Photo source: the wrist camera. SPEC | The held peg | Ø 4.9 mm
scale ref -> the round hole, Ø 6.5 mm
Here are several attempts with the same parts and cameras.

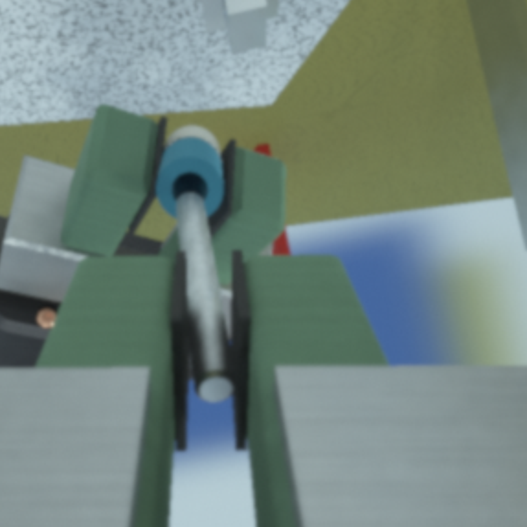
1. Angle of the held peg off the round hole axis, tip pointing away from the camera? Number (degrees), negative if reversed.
-6
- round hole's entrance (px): [189, 189]

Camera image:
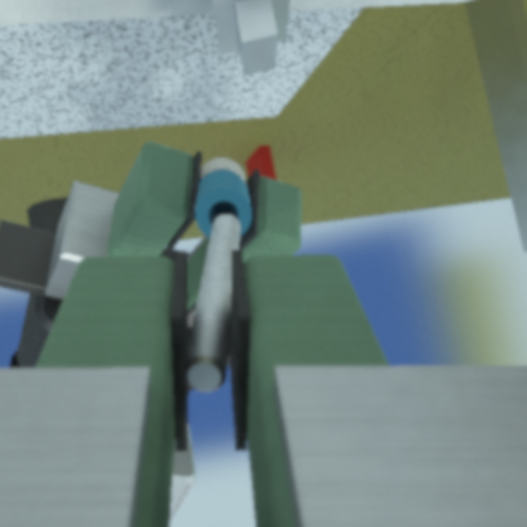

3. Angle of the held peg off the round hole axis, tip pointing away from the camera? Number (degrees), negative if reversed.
2
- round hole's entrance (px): [223, 215]
